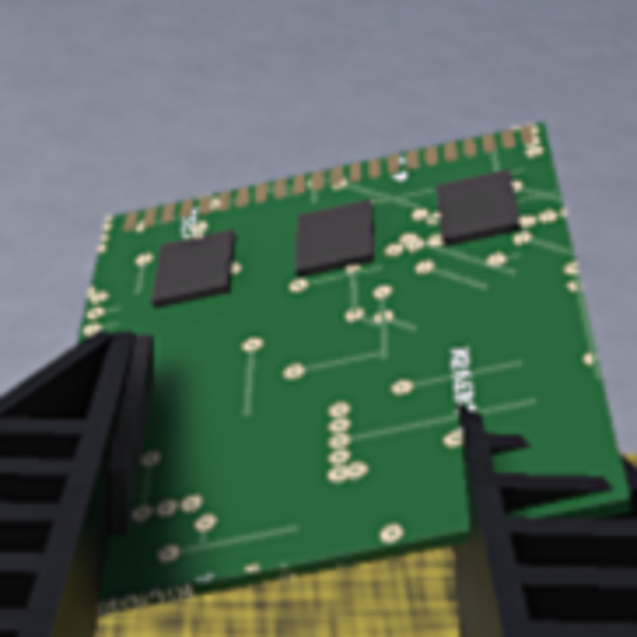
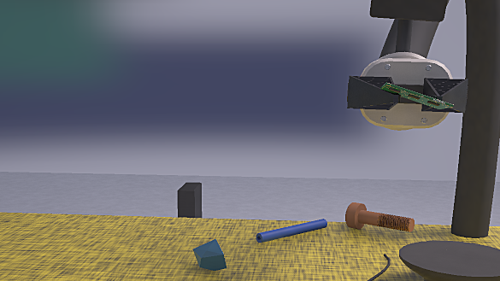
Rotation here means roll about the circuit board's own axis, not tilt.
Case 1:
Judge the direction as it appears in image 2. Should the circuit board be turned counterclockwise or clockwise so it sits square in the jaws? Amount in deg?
counterclockwise, 17°

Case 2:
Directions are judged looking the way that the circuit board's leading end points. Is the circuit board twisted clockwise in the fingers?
no

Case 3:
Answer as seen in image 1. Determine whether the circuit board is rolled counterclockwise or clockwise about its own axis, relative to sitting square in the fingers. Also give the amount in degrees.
counterclockwise, 17°
